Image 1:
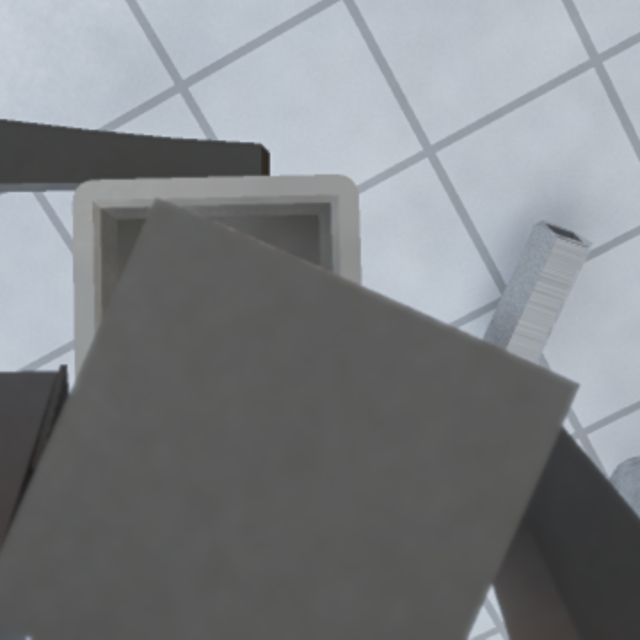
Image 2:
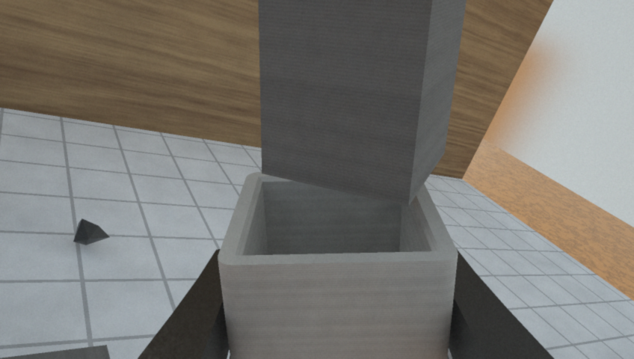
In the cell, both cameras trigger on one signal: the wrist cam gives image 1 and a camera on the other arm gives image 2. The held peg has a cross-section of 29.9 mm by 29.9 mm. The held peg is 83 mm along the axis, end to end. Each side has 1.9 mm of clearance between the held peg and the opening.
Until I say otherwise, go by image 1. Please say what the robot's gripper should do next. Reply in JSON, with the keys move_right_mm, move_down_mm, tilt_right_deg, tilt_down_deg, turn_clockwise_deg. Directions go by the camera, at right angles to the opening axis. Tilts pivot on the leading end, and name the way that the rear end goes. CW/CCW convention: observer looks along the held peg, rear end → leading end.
{"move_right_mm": -6.3, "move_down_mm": -5.4, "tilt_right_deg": 1, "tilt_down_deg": -3, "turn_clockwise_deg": -25}
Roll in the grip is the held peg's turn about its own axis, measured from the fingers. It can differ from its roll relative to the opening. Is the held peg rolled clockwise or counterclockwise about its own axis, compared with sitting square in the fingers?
Clockwise
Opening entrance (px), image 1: [217, 320]
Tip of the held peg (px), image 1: [262, 361]
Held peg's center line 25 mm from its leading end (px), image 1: [264, 385]
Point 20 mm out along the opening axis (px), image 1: [215, 323]
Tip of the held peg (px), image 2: [359, 162]
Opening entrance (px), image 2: [334, 207]
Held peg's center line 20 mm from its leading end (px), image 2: [365, 67]
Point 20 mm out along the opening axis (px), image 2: [332, 113]
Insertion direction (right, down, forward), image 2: [0.03, 0.92, 0.39]
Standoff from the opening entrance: 0.0075 m
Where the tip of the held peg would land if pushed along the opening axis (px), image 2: [358, 194]
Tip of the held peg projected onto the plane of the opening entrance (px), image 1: [261, 358]
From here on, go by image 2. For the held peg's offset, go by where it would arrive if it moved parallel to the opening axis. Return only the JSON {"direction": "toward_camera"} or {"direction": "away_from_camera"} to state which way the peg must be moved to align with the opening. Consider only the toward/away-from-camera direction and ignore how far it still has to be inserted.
{"direction": "toward_camera"}
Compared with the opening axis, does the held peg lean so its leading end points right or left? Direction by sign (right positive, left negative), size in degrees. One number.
-3
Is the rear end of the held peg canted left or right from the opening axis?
Right
